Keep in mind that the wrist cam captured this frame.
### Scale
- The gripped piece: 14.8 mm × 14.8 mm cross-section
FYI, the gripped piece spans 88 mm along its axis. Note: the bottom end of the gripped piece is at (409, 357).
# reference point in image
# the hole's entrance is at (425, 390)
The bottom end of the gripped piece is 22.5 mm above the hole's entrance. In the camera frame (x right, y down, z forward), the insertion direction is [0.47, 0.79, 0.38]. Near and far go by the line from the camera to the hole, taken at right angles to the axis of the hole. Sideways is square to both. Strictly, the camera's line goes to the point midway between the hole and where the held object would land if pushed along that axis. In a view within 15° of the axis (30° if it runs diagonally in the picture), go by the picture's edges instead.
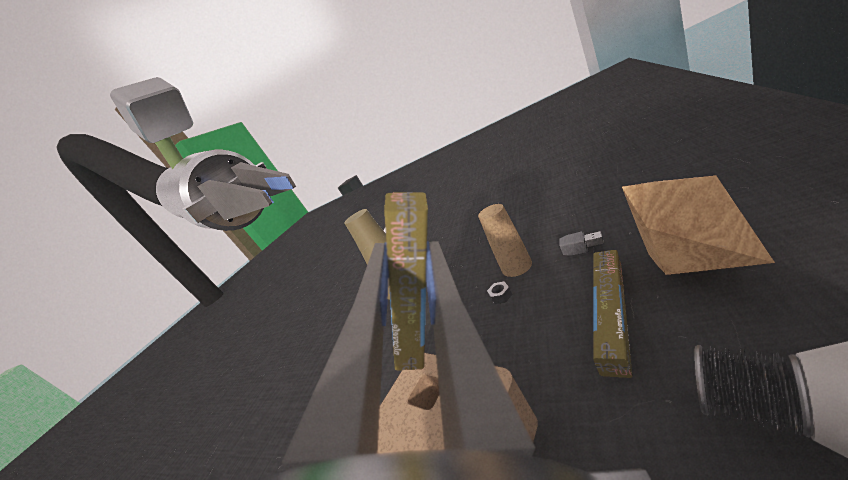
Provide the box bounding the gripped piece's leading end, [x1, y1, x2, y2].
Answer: [394, 344, 424, 370]
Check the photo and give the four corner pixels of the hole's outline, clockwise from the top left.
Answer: (422, 373), (446, 379), (430, 411), (405, 402)
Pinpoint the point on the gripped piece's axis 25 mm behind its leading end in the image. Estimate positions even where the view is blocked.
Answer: (408, 323)
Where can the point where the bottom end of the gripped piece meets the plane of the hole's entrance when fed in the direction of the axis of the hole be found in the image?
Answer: (429, 384)
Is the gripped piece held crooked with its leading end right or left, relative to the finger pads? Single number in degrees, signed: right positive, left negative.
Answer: 0
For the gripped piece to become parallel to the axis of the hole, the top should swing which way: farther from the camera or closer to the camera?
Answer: farther
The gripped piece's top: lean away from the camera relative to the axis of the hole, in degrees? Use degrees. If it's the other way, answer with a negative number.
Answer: -22
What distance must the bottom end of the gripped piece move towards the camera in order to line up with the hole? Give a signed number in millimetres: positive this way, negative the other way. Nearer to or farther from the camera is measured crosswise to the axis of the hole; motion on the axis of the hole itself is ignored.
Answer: 1.6
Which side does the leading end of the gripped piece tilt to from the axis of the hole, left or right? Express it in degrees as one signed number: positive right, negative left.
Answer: -20
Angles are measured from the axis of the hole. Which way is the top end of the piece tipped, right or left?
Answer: It's tipped right.
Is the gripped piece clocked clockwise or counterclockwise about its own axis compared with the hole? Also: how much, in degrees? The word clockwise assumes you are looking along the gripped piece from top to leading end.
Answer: 36 degrees counterclockwise
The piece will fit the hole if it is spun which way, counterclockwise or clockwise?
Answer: clockwise
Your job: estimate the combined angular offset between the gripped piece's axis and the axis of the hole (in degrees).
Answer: 30
